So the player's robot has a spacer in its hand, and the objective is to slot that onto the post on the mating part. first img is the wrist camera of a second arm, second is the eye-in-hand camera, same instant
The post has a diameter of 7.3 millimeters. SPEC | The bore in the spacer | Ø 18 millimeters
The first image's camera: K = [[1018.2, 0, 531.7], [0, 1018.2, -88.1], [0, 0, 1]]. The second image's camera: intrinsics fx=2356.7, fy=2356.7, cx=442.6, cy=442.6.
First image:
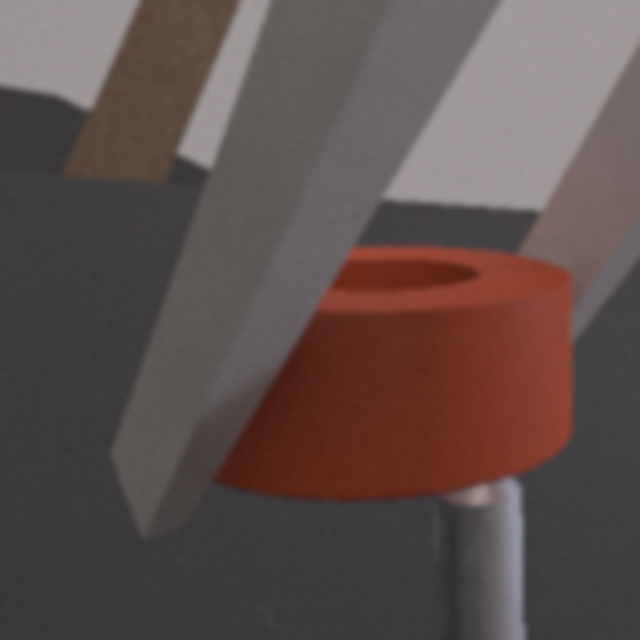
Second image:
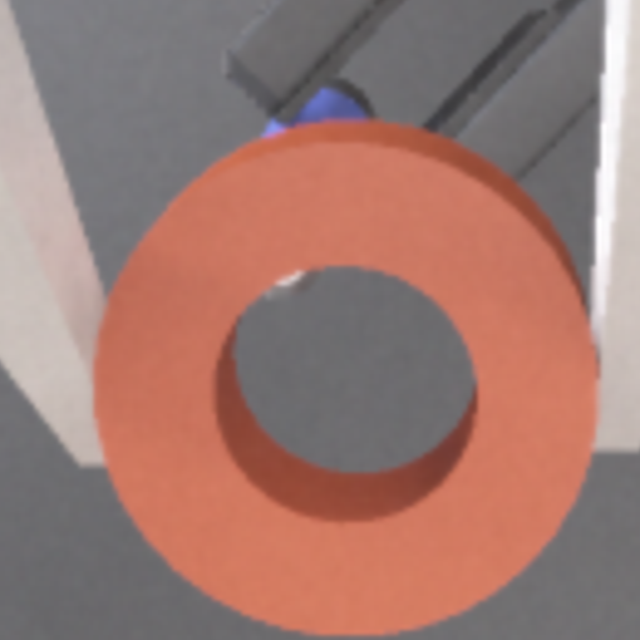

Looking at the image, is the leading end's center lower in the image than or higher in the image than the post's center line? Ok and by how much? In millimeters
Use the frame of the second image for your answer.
Lower, 6.7 mm
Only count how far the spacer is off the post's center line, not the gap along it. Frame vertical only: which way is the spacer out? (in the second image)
Toward the bottom
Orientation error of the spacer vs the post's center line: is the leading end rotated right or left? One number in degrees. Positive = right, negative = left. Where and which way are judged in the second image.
1
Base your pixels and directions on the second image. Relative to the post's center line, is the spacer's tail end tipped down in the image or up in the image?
Up
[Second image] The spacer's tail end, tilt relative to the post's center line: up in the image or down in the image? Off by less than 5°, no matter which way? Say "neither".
neither
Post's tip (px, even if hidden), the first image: [478, 474]
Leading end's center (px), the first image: [375, 427]
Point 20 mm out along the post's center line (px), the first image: [476, 235]
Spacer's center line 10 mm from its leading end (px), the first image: [380, 308]
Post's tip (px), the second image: [275, 253]
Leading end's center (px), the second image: [357, 354]
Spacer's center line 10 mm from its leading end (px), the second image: [348, 386]
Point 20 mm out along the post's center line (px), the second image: [251, 316]
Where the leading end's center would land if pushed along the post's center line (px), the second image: [359, 341]
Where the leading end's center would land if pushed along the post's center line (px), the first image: [375, 475]
